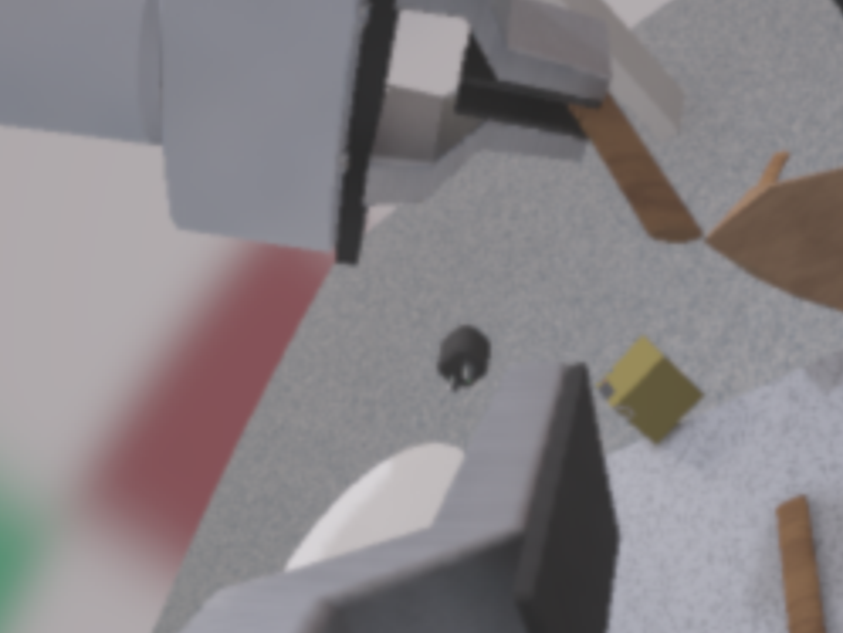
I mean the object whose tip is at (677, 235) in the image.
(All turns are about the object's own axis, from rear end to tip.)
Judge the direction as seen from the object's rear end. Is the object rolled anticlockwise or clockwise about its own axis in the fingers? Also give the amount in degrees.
11° anticlockwise

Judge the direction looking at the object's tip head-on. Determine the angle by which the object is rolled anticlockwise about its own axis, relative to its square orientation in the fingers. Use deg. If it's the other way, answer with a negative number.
-11

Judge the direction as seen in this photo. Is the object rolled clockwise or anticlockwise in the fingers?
clockwise

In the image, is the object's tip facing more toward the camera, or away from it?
toward
